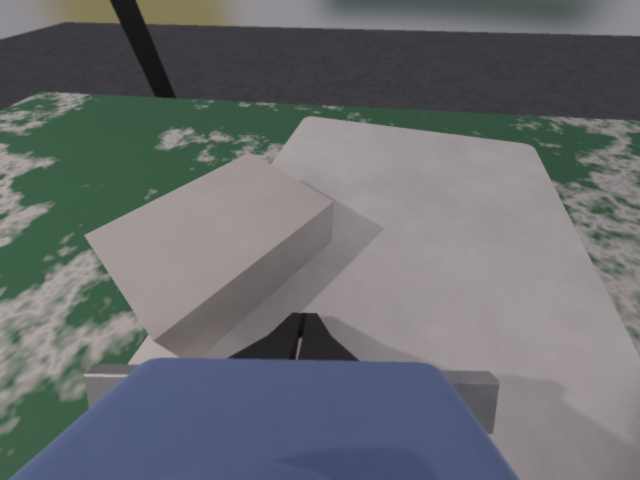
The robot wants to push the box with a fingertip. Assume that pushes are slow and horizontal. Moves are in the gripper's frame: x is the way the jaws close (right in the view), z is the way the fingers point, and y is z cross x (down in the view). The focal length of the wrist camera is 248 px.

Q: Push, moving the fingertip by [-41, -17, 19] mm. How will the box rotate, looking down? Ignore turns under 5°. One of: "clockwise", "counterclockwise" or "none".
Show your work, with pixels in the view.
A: The push goes from [304, 316] to [242, 276].
In the view, it goes mostly left.
The center of mass is at [226, 238]. Projected to the push's height, it's at [231, 250].
The push's line passes below the center of mass.
Pushing left, below the center of mass, turns it clockwise.
Answer: clockwise
